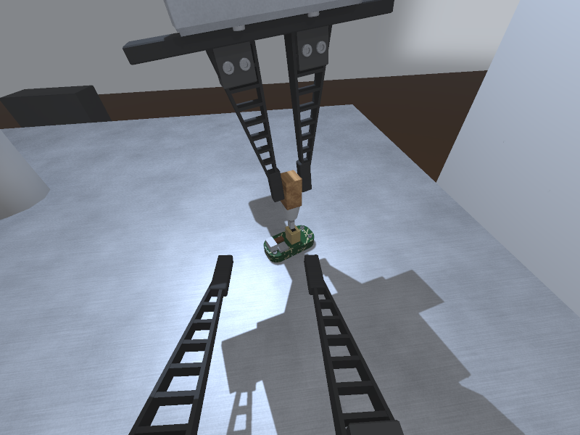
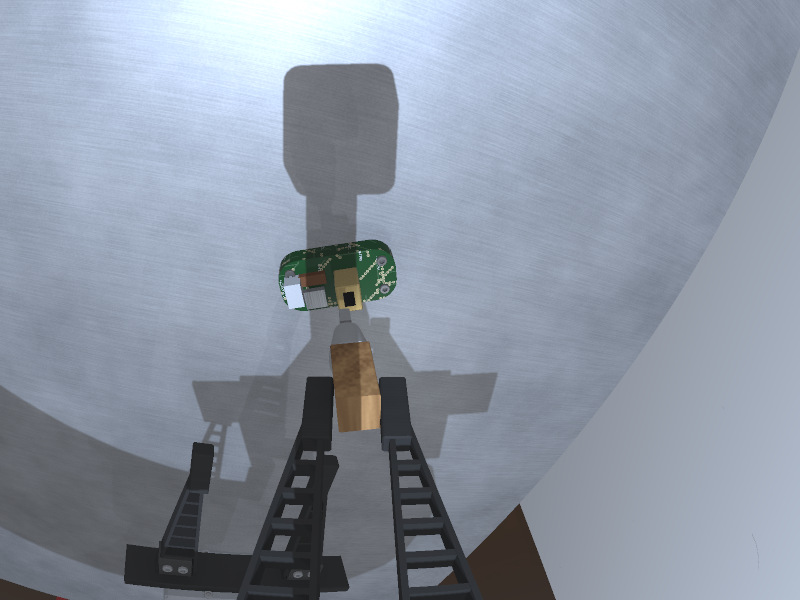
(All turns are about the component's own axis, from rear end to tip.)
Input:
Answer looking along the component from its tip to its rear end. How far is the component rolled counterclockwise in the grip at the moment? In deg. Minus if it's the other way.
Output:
-2
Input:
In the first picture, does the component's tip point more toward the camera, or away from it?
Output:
away
